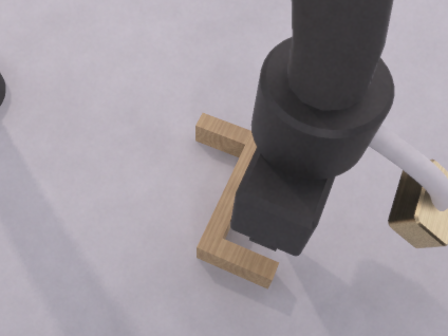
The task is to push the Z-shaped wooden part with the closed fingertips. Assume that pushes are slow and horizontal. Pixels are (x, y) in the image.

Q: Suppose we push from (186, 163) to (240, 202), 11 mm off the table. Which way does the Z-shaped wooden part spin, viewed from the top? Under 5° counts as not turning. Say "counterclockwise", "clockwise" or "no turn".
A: no turn
